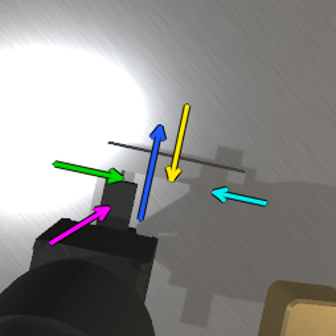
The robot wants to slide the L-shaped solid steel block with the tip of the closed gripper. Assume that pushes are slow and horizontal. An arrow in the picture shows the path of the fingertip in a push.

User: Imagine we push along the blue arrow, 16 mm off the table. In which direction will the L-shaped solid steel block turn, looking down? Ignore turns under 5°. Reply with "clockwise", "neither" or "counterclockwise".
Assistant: neither

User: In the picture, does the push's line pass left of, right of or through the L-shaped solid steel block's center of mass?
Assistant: Through it

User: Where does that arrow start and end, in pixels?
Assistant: From [140, 218] to [160, 127]
